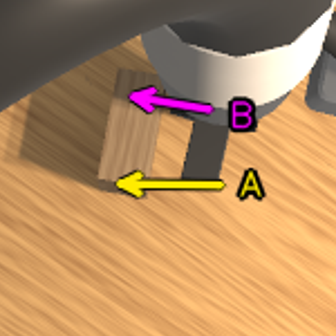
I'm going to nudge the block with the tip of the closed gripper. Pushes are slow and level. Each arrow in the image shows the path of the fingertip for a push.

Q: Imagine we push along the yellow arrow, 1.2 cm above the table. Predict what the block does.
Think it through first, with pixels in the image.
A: The push goes from (220, 185) to (121, 183).
In the image, it goes mostly left.
The center of mass is at (132, 133).
The push's line passes below the center of mass.
Pushing left, below the center of mass, turns it clockwise.
Answer: It slides, and turns clockwise by about 35° (seen from above).
